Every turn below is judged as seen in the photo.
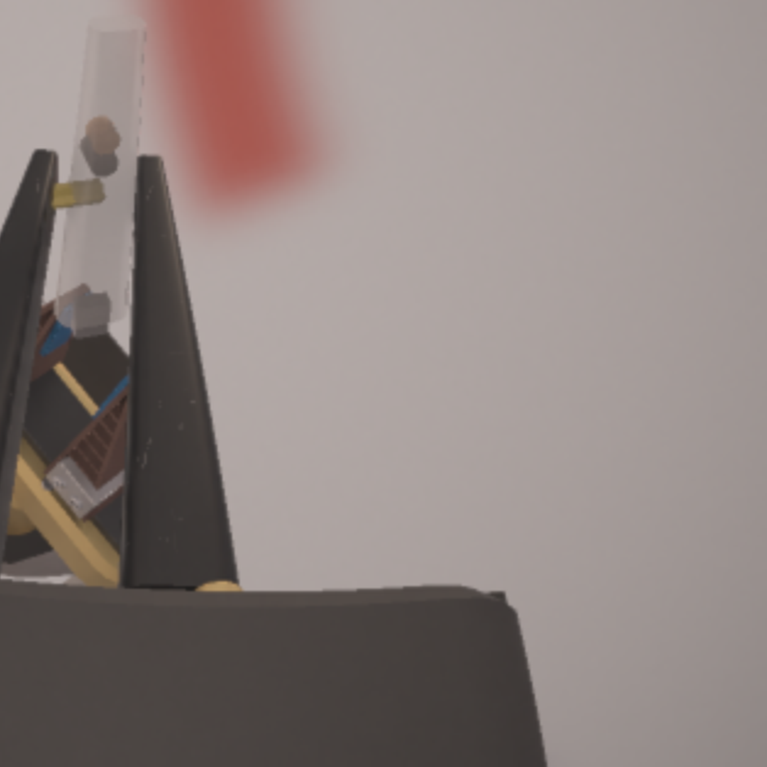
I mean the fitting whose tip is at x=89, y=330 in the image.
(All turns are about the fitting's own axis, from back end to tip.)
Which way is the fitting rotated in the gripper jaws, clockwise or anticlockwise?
anticlockwise
